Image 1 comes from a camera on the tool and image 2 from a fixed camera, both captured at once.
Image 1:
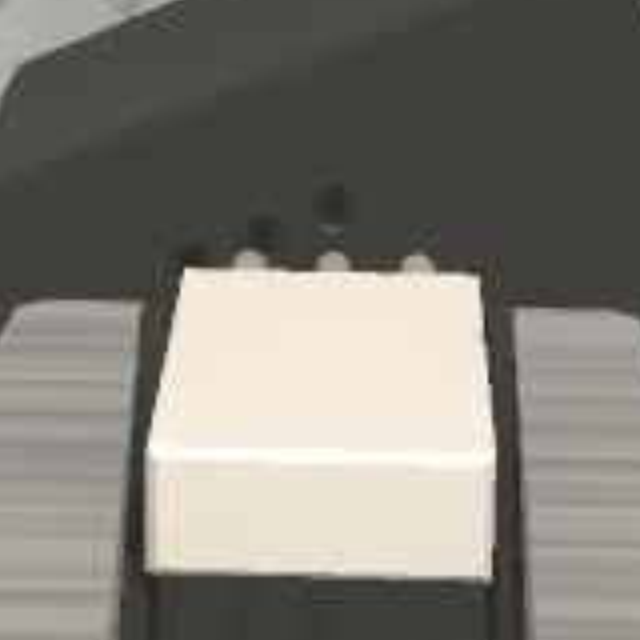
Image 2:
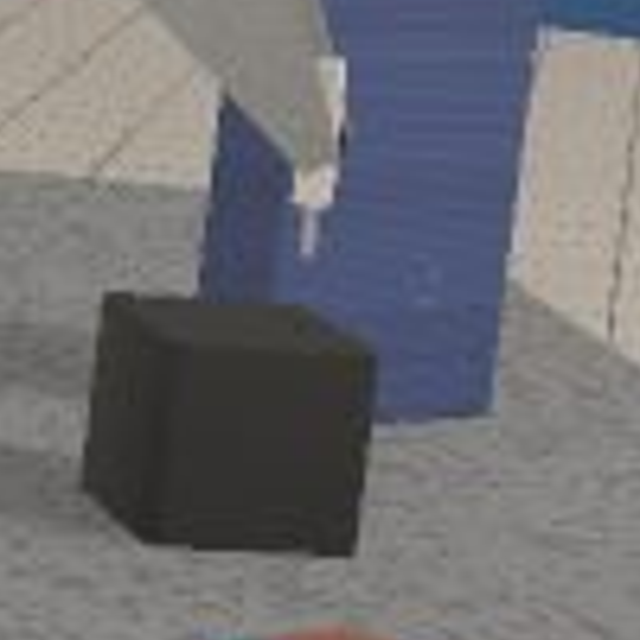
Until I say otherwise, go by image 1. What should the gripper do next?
Turn the held part 24° anticlockwise, as seen from its back end. Move the held part 3.1 mm to the left and 1.8 mm further from the camera. Then push it straight in.
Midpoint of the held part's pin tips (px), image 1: (333, 268)
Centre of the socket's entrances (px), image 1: (262, 237)
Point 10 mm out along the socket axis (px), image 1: (257, 305)
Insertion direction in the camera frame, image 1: [0.02, -0.20, 0.98]
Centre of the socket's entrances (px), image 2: (287, 321)
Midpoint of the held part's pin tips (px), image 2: (307, 253)
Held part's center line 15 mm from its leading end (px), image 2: (318, 143)
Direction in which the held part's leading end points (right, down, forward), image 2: [-0.09, 0.99, 0.08]
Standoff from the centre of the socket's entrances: 10.1 mm
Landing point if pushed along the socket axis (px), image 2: (298, 327)
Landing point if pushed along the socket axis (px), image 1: (332, 202)
